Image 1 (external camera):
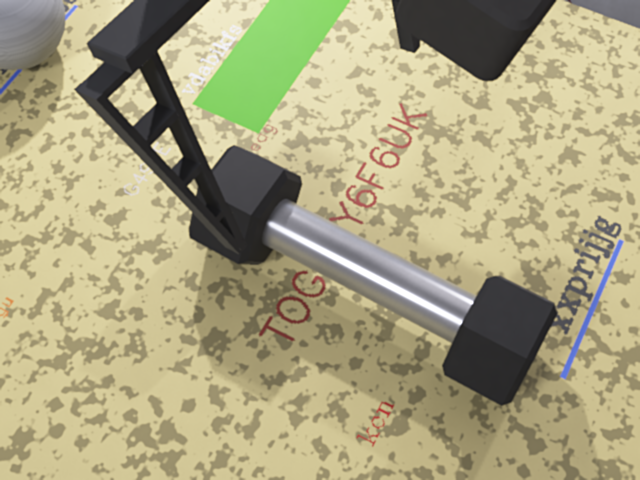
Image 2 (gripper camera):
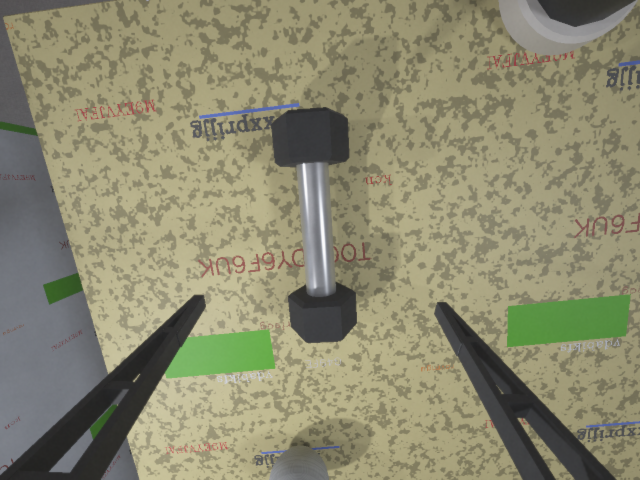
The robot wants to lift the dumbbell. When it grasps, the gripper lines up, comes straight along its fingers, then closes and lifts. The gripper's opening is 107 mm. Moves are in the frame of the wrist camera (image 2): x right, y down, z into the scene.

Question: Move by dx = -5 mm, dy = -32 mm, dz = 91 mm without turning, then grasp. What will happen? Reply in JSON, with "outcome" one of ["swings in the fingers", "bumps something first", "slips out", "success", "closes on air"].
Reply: {"outcome": "success"}

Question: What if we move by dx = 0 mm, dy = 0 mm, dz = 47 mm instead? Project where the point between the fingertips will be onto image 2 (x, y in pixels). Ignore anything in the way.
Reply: (319, 286)

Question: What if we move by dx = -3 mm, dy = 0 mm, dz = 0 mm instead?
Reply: (314, 304)
